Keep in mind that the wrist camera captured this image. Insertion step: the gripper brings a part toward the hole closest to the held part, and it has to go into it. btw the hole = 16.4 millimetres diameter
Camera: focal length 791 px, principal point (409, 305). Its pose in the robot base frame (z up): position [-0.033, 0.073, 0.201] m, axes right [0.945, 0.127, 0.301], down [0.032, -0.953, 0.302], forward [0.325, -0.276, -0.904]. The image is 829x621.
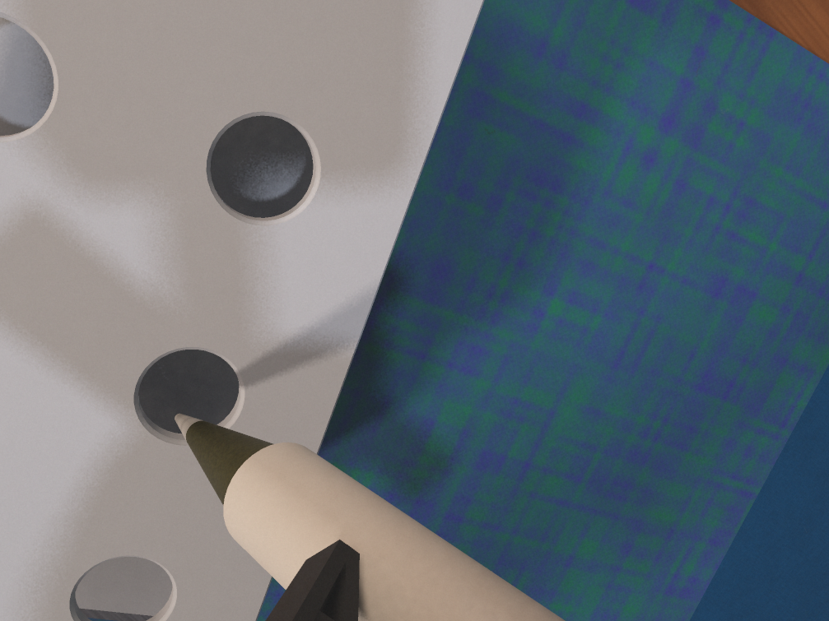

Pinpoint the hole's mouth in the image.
(190, 397)

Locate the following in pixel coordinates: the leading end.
(179, 417)

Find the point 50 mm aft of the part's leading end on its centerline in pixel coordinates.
(347, 554)

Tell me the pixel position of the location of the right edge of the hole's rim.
(240, 390)

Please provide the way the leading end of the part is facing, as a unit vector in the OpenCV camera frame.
[-0.61, -0.21, 0.77]

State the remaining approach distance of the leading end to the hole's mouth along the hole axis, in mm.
2.1 mm

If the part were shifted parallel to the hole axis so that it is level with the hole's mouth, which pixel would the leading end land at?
(178, 412)

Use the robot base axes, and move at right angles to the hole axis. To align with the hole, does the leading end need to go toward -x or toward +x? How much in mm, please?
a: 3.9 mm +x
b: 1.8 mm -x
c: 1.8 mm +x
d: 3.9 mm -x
c

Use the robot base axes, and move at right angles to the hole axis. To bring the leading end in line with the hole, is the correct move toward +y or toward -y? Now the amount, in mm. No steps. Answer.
+y, 2.7 mm

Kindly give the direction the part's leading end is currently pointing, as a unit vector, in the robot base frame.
[-0.33, -0.09, -0.94]

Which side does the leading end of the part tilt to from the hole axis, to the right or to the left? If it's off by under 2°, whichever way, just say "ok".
Left

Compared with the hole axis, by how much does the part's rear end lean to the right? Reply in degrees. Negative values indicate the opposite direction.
20

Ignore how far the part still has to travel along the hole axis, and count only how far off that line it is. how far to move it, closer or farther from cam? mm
closer, 2.5 mm

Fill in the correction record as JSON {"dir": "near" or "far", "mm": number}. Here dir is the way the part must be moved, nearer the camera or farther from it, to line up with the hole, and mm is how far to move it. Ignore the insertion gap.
{"dir": "near", "mm": 2.5}

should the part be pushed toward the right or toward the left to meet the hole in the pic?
toward the right

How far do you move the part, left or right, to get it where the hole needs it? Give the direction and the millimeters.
2.1 mm right

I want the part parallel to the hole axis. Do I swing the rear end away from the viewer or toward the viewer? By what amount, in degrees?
Away, 3°

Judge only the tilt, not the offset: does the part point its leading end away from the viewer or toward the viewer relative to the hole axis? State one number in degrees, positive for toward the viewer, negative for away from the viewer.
-3

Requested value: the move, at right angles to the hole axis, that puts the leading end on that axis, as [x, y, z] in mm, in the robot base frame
[1.8, 2.7, 0.0]
